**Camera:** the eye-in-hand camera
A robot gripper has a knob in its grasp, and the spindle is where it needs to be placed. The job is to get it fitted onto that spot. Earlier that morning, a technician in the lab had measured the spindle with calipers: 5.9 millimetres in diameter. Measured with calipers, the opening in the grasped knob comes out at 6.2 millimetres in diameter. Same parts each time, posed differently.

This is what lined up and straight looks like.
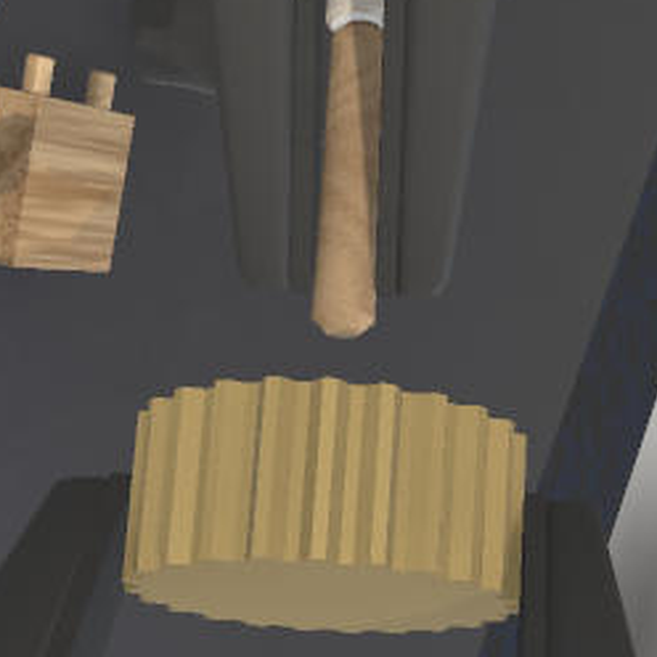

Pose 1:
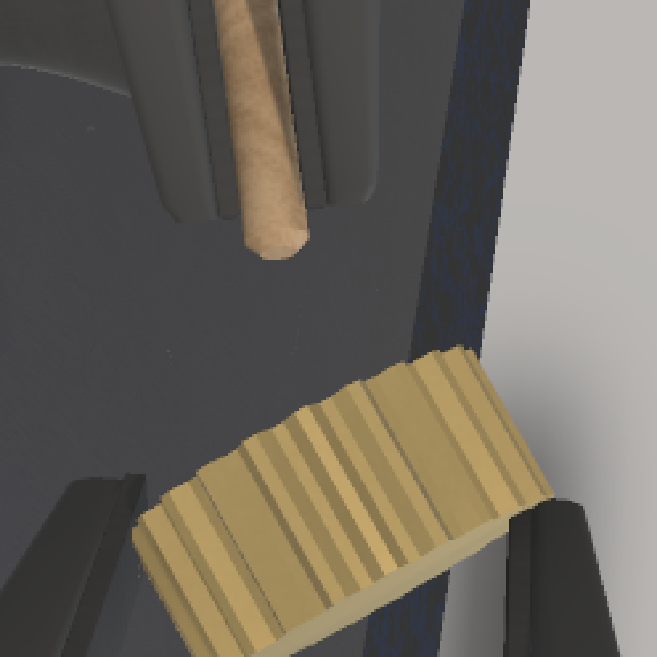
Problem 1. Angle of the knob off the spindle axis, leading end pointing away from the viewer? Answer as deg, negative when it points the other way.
-4
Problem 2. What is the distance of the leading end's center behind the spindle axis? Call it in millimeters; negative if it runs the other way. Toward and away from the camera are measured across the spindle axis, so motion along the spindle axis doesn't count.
3.3
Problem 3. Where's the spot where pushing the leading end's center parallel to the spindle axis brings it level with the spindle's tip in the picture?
[279, 264]
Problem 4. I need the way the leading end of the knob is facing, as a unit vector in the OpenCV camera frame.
[-0.49, -0.87, 0.08]
